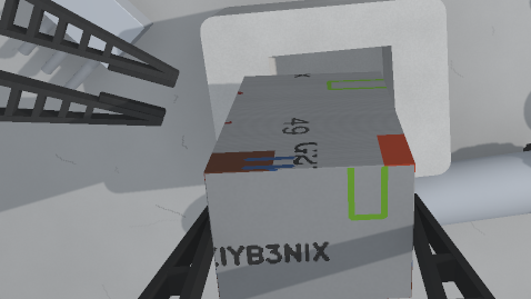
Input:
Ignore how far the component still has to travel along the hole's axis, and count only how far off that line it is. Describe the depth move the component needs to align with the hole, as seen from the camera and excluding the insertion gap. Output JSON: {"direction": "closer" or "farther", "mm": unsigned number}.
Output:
{"direction": "closer", "mm": 1.2}
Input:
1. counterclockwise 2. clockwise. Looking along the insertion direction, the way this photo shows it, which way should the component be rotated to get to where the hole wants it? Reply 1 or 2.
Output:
1
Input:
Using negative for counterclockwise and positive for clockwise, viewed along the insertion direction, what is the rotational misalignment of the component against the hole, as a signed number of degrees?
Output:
+3°
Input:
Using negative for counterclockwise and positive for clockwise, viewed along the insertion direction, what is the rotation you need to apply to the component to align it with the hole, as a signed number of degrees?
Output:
-3°
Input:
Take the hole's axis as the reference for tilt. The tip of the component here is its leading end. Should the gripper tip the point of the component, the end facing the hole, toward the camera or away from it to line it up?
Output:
Away from it
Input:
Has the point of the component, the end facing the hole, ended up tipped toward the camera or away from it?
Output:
Toward the camera
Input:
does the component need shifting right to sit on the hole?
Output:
yes
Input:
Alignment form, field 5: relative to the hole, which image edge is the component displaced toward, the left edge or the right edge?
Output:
Left edge
